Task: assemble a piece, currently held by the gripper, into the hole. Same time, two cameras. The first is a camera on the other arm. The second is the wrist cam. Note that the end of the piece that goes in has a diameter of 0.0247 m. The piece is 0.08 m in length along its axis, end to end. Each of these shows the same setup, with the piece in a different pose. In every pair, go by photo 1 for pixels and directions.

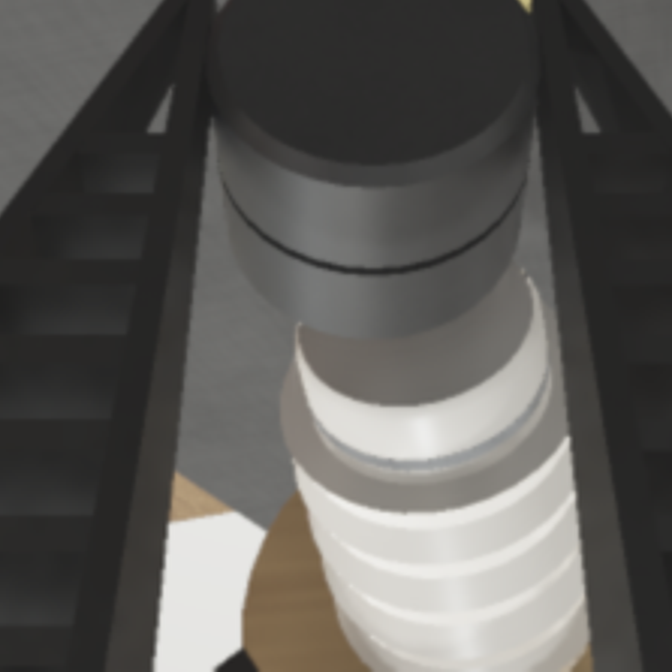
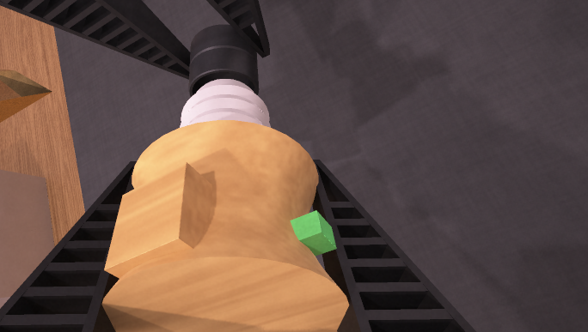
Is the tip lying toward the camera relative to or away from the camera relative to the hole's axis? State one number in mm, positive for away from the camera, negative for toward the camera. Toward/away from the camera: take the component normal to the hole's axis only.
-5
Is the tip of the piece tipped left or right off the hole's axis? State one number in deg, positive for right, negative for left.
-11
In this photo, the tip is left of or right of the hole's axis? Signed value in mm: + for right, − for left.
4
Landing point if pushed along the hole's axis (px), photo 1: (417, 253)

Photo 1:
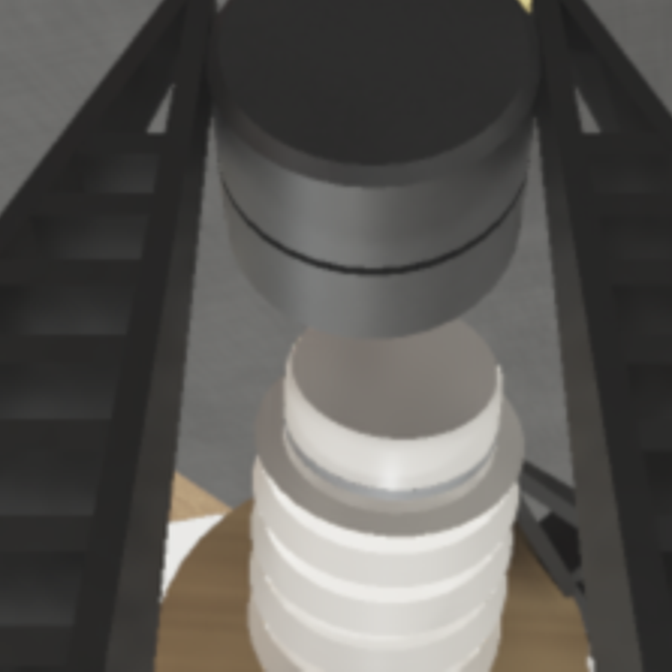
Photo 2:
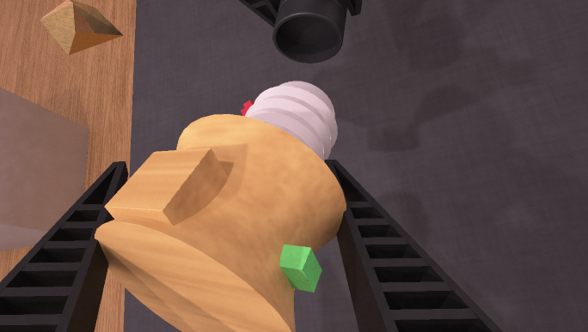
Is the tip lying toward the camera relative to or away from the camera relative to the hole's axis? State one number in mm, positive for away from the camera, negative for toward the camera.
2
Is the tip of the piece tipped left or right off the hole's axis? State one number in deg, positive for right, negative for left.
3
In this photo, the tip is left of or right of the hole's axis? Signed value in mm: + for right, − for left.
2
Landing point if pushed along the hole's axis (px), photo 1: (398, 194)

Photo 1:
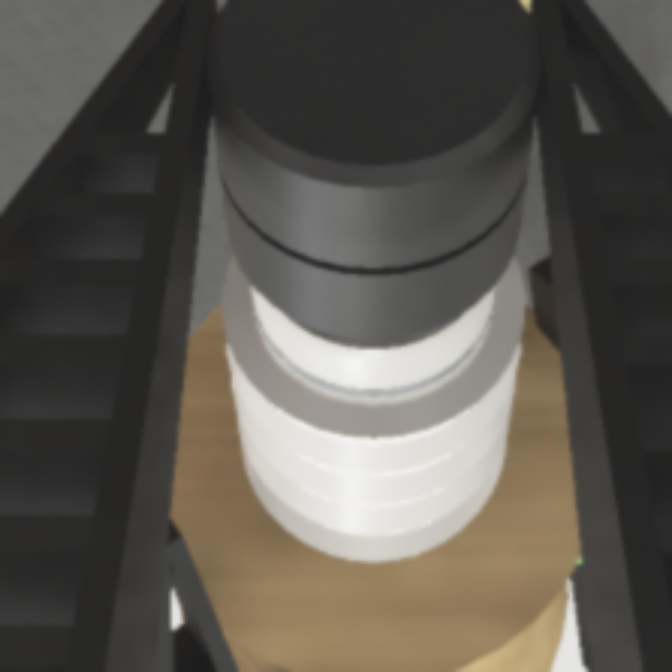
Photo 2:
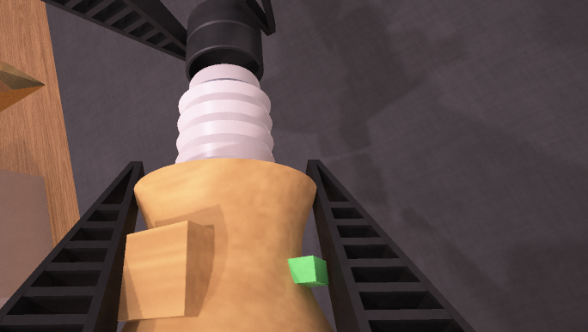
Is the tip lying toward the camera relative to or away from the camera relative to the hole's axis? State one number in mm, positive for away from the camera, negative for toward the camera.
0
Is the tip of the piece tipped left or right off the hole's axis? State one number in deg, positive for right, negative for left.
0
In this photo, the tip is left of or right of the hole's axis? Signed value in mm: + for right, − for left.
0
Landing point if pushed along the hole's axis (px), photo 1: (373, 208)

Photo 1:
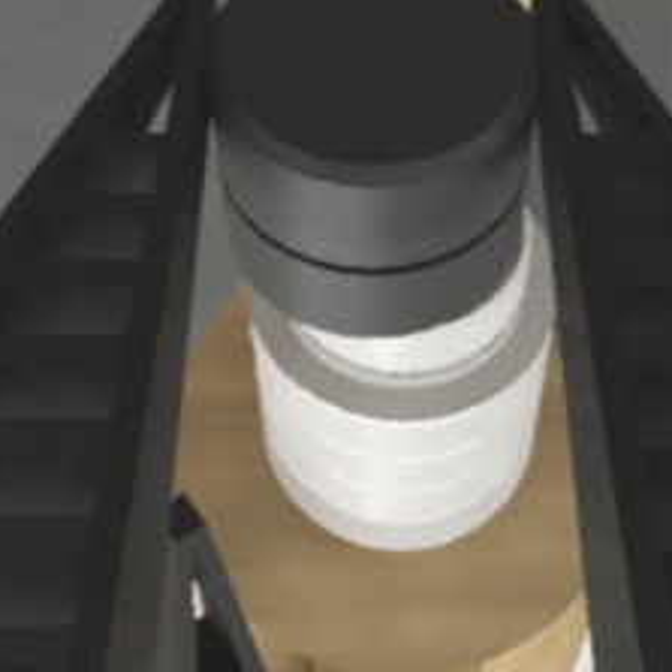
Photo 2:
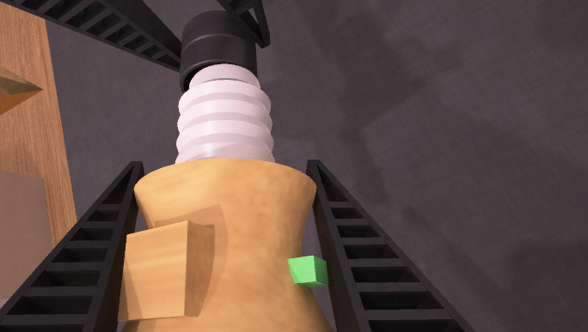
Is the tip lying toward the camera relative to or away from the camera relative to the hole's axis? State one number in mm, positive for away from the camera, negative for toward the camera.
0
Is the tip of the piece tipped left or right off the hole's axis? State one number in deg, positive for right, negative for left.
0
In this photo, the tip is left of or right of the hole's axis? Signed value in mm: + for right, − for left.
3
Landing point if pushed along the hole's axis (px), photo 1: (403, 213)
